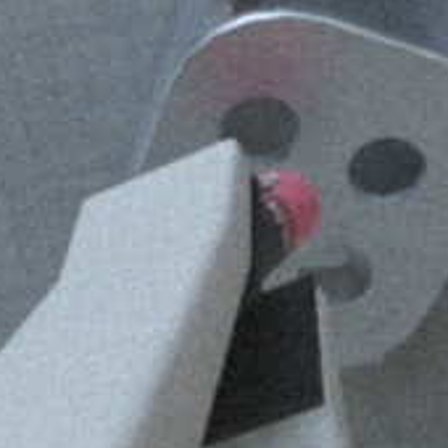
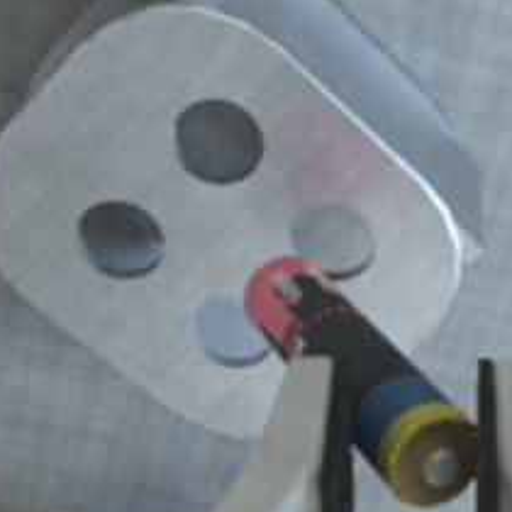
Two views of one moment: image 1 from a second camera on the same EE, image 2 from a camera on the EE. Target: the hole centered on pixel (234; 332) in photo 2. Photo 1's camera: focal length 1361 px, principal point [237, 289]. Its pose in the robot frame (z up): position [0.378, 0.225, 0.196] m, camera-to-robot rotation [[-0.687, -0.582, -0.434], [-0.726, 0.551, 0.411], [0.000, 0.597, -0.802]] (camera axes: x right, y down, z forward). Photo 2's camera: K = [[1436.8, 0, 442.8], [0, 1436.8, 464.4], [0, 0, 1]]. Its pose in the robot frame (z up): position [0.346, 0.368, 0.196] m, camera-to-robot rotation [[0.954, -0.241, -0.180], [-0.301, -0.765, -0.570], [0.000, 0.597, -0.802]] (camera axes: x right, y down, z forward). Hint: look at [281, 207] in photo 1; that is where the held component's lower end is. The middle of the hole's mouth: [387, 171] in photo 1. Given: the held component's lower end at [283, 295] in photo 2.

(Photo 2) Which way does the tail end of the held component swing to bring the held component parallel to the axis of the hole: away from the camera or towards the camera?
Away
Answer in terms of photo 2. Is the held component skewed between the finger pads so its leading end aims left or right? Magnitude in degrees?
26° left
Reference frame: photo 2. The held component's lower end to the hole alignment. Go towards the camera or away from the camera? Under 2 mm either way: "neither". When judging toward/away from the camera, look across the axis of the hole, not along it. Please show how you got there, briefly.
Photo 2: leading end at [283, 295], hole at [234, 332]
Photo 1: leading end at [281, 207], hole at [387, 171]
Let g be the gap along the axis, d the offset away from photo 2's camera, and s the offset to the right in photo 2
s ≈ 5.2 mm
In photo 2 it looks -5.8 mm out along the axis: 0.54 g + 0.84 d - 0.02 s = -5.8
In photo 1 it looks -14.6 mm across the axis (right is positive): 1.0 d = -14.6
Solving: g = 12.2 mm, d = -14.6 mm
=> Away
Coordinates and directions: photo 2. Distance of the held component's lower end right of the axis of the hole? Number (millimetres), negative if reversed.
5.2
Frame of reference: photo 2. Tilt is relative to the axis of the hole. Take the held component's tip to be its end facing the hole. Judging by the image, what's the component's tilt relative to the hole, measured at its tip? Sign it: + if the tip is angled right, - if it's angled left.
-23°
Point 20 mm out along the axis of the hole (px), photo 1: [400, 252]
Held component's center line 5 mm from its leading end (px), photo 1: [272, 215]
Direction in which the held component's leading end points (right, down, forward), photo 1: [0.27, -0.26, 0.93]
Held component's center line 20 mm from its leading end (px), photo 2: [345, 362]
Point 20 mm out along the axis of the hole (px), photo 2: [215, 417]
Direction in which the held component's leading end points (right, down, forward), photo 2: [-0.43, -0.47, 0.77]
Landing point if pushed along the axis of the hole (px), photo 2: [291, 246]
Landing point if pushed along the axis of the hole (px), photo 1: [279, 159]
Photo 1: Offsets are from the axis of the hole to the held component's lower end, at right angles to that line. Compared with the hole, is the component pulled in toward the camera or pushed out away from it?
Pulled in
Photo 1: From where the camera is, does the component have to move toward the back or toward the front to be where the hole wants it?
back
